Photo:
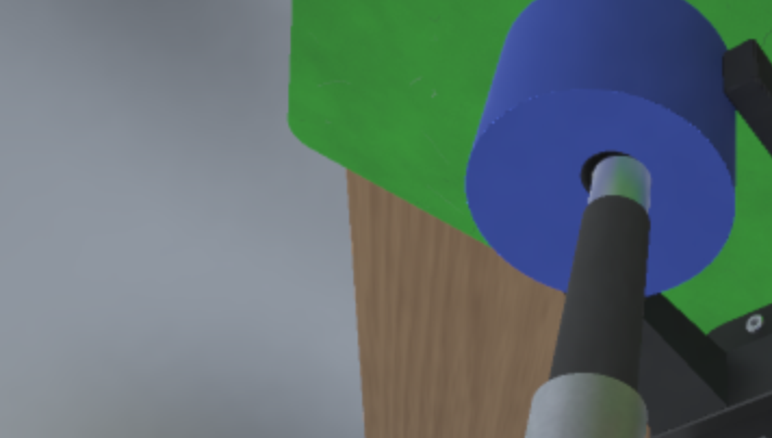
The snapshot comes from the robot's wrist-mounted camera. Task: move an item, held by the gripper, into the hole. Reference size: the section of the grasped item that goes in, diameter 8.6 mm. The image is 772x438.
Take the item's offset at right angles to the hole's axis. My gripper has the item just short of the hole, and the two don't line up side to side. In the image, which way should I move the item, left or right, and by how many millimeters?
Left, 1.3 mm

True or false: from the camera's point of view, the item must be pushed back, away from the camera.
True

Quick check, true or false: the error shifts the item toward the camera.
True

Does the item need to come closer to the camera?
No.
